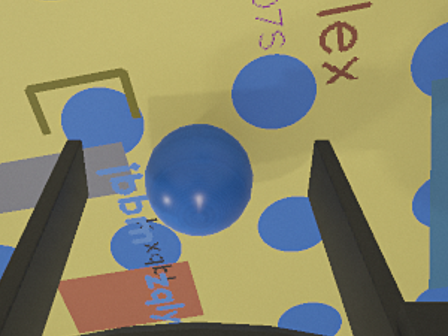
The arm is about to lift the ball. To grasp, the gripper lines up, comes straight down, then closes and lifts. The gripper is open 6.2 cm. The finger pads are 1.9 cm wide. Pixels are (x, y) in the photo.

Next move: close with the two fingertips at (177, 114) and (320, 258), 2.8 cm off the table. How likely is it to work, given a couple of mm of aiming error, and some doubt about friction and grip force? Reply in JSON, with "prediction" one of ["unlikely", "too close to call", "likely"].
{"prediction": "unlikely"}
